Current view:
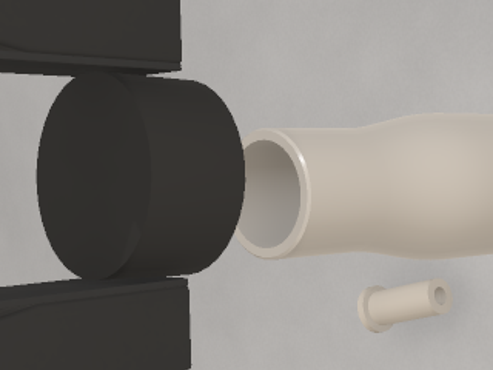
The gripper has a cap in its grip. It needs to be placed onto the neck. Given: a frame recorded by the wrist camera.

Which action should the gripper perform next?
Swing the cap's back end 2 degrees down in the image, pivoting on its leading end. Shift the cap 2.3 mm down in the image and 7.6 mm farther from the camera. Then push it straight on.
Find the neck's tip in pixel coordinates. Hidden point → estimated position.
[263, 194]
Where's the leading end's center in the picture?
[183, 177]
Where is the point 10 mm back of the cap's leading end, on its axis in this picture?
[106, 176]
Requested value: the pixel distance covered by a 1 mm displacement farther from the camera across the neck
5.2
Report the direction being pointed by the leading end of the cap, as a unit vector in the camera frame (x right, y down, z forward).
[0.75, -0.02, 0.66]
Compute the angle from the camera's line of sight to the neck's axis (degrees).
49 degrees
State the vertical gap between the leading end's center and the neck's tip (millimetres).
18.0 mm
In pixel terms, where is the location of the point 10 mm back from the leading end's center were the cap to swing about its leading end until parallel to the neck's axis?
[105, 180]
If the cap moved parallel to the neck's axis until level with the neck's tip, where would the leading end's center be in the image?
[304, 174]
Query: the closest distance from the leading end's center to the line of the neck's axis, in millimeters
7.9 mm
